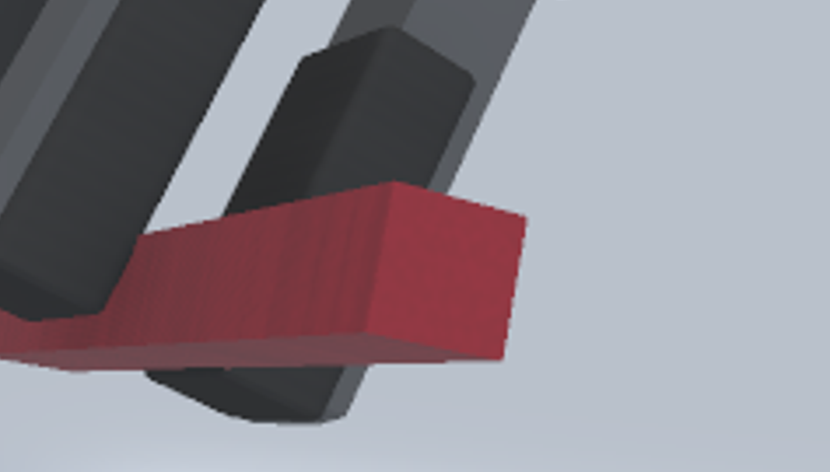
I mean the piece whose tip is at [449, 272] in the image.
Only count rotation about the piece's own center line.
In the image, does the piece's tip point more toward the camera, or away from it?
Toward
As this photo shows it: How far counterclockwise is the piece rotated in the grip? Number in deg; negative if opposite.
+15
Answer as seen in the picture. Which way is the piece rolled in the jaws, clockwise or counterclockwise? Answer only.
Counterclockwise
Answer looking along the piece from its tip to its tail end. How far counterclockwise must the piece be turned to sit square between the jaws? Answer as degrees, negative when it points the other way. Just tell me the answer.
-15
